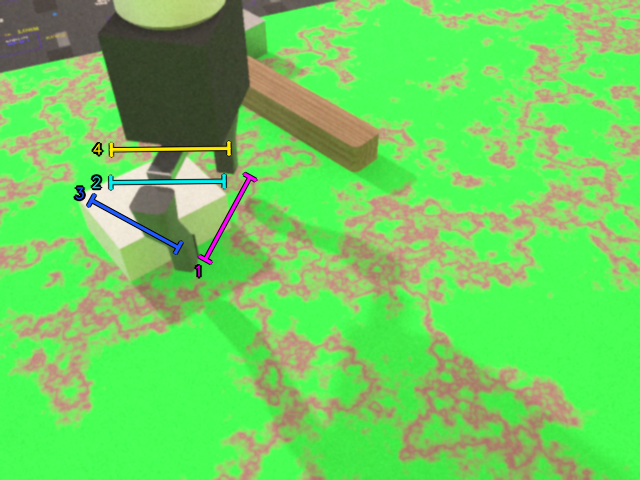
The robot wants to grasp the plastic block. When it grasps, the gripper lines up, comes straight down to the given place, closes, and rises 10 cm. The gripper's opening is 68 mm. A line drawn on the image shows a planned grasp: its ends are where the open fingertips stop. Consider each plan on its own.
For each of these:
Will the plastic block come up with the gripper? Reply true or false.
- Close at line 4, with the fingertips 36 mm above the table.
false
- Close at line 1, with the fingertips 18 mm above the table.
false
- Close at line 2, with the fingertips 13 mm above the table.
false
